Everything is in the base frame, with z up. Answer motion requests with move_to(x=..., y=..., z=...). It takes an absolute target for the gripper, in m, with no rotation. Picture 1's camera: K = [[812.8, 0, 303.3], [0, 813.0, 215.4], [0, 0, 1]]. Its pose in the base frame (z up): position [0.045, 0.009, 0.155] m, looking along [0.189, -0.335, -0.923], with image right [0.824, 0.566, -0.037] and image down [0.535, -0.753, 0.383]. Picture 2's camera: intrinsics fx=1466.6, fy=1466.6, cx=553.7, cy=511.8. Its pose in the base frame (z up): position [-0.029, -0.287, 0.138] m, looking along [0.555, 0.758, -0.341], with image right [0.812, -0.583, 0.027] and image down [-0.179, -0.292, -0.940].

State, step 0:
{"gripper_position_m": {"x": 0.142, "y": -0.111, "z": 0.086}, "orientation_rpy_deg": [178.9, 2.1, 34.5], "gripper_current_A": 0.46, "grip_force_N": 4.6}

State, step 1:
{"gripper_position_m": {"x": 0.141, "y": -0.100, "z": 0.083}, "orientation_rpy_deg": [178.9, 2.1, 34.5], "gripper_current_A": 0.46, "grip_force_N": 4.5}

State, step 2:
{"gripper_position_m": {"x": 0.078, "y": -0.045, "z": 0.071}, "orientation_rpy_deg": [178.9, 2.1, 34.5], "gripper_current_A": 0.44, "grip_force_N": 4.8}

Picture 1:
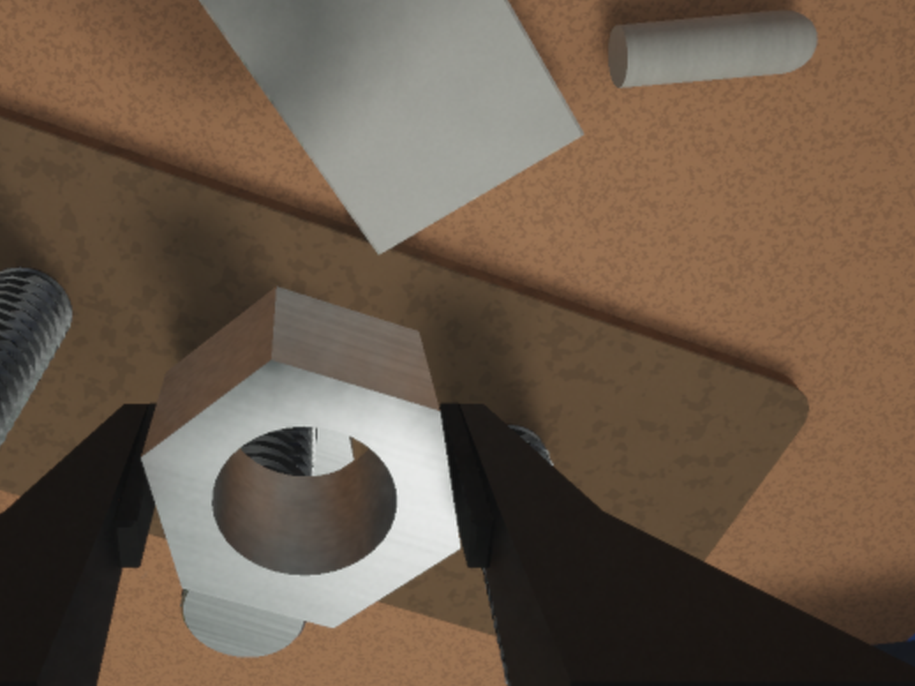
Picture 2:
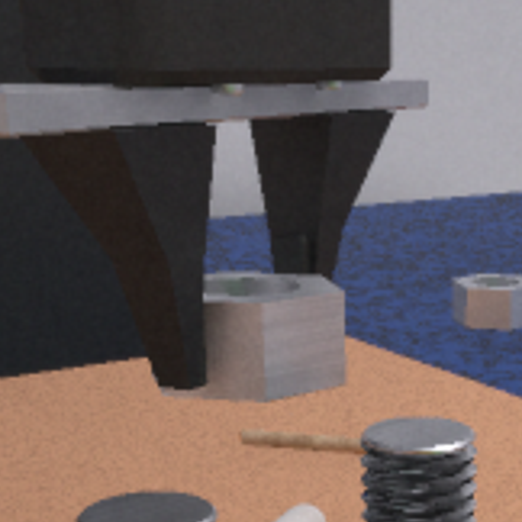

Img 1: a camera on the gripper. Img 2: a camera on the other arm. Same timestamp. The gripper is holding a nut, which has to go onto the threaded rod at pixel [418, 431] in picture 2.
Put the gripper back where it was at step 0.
move_to(x=0.142, y=-0.111, z=0.086)
